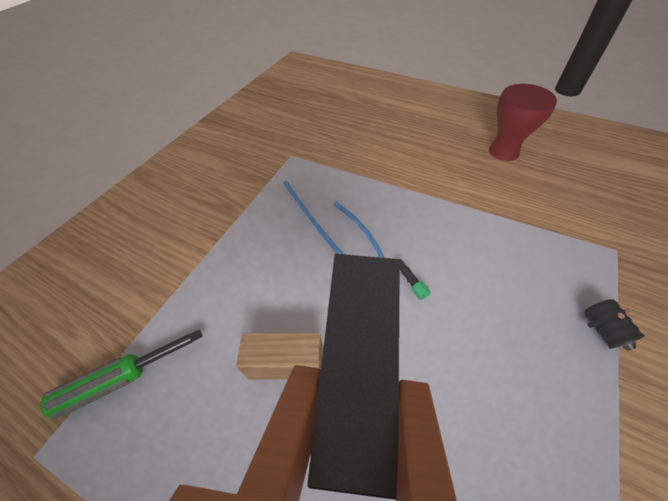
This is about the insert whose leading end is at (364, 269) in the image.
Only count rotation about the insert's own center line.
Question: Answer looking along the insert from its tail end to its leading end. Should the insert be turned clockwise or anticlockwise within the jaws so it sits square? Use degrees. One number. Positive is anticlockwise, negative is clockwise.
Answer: 2
